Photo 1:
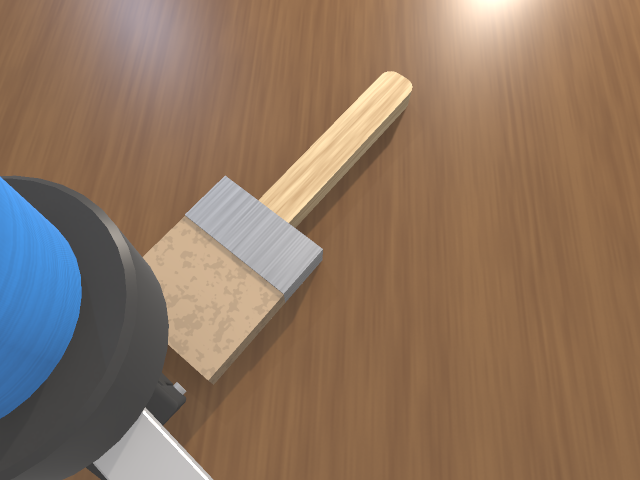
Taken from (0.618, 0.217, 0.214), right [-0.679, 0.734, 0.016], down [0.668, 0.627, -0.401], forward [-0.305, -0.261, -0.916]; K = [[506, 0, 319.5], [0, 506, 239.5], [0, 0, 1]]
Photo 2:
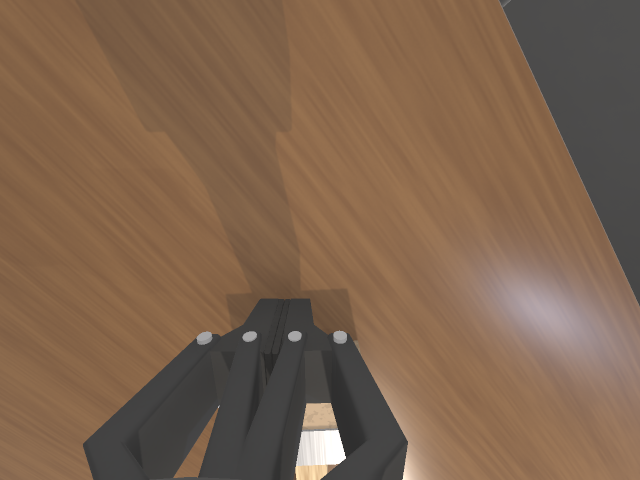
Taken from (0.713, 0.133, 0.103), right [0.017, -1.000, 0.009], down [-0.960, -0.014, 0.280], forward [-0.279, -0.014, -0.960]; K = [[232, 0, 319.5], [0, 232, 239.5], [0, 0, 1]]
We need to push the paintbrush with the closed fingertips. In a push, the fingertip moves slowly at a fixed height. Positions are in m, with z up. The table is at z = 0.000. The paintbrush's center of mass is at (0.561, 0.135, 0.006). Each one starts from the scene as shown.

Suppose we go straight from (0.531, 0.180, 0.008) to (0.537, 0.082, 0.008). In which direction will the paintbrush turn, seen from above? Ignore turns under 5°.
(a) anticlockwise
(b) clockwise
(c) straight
a

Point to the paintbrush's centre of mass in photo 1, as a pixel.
(265, 226)

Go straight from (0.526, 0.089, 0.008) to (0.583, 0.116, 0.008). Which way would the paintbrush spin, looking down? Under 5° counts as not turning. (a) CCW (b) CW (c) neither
a

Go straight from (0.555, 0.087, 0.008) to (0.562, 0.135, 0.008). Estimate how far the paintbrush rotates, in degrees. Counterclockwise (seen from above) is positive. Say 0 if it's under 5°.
0

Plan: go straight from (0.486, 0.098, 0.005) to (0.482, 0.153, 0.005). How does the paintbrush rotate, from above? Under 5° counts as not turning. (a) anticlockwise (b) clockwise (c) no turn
b

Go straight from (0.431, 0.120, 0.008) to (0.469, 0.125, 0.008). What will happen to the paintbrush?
It slides along with almost no turn.

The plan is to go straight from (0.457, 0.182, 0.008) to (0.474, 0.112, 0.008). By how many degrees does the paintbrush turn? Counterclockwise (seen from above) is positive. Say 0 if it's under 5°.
20

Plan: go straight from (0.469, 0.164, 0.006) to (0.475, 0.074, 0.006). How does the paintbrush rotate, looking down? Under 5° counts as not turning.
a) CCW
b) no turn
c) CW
a

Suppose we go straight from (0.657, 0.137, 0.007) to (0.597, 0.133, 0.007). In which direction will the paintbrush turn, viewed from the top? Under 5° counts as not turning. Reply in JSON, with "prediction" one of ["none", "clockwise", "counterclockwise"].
{"prediction": "none"}

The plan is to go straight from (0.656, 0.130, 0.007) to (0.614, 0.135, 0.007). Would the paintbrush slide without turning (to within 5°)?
Yes

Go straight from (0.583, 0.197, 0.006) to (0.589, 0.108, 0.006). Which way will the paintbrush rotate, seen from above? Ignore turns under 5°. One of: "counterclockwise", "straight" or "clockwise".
clockwise

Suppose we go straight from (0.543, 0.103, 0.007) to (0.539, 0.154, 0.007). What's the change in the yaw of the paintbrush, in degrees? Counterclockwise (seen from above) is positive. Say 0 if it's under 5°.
-25
